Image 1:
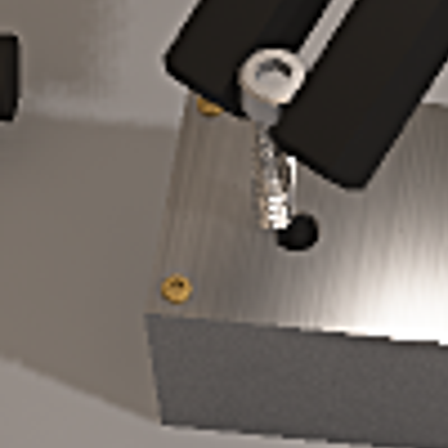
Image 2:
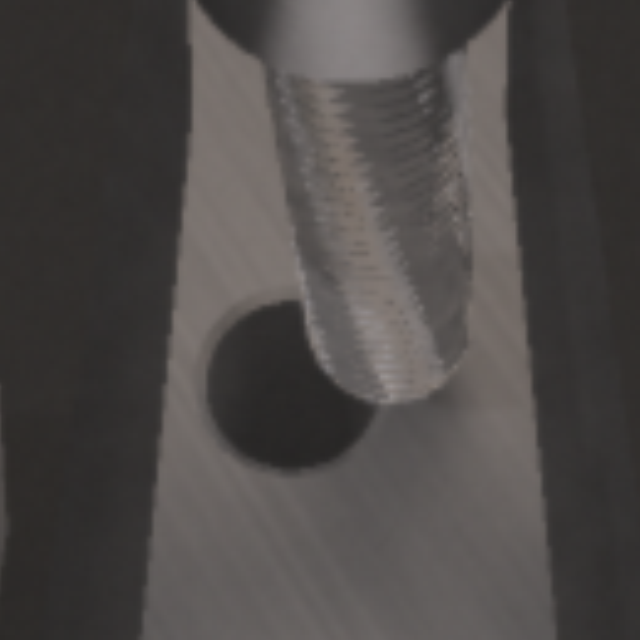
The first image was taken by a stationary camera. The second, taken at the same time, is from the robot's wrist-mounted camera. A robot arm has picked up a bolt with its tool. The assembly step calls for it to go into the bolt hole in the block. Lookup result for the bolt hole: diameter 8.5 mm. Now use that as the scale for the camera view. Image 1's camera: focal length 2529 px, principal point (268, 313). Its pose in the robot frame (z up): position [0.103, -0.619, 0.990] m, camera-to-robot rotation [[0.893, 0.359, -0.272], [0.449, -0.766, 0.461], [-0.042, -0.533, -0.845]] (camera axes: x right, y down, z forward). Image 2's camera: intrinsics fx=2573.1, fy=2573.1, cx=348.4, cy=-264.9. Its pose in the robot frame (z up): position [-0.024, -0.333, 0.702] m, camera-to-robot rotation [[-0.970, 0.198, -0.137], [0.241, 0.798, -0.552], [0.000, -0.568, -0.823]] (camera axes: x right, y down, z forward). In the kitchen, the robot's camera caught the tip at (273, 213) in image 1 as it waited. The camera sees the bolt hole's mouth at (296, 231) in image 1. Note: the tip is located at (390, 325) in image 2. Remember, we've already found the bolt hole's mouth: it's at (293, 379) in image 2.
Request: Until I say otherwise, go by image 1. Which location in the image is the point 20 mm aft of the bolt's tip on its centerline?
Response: (273, 155)
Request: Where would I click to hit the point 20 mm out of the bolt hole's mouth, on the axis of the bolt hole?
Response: (293, 171)
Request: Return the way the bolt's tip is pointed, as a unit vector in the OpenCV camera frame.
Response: [0.00, 0.52, 0.86]
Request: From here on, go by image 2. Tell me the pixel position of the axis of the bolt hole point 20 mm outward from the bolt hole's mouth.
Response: (284, 205)
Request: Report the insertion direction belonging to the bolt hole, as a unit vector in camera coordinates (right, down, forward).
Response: [0.00, 0.57, 0.82]
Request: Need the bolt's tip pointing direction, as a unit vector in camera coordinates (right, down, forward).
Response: [0.05, 0.56, 0.83]
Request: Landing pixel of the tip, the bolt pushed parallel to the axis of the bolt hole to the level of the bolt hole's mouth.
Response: (389, 351)
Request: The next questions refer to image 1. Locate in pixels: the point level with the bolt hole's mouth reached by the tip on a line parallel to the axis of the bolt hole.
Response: (273, 223)
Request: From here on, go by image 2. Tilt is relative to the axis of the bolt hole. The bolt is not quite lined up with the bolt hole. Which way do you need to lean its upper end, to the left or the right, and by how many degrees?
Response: To the right, 3°
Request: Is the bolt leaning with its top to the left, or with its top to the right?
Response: Top to the left
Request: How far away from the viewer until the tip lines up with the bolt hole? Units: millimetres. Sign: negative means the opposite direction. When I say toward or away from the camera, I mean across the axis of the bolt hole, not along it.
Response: -1.4
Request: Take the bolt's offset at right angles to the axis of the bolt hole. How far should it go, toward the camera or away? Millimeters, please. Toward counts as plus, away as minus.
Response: +1.4 mm
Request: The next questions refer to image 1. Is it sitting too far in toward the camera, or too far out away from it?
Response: Too far out away from it
